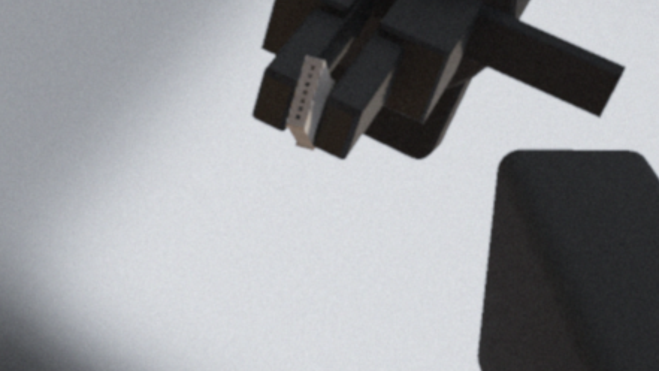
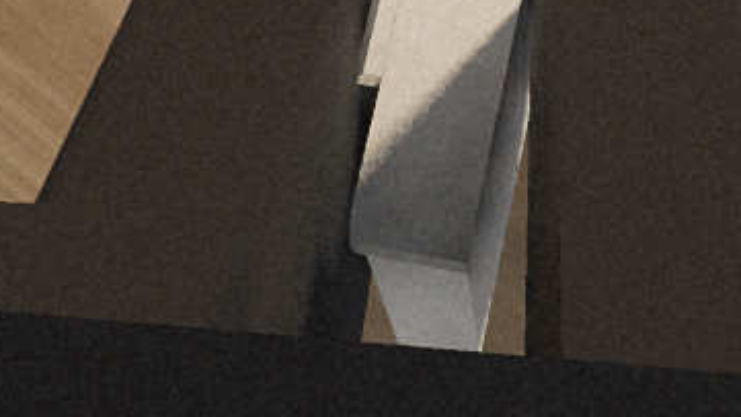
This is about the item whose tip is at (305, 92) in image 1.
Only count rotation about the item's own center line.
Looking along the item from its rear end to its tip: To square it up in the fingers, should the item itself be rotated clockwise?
no
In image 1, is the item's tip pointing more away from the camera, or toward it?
toward
